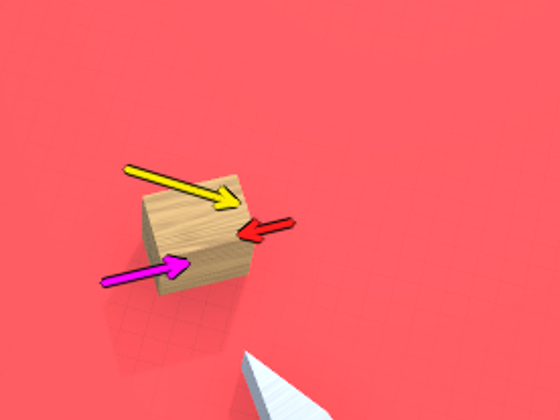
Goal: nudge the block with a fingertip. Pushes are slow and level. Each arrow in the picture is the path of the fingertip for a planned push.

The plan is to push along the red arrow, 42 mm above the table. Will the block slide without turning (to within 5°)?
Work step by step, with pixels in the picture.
The push goes from (290, 222) to (241, 234).
In the picture, it goes mostly left.
The center of mass is at (196, 236). Projected to the push's height, it's at (198, 224).
The push's line passes below the center of mass.
Pushing left, below the center of mass, turns it clockwise.
Answer: No.
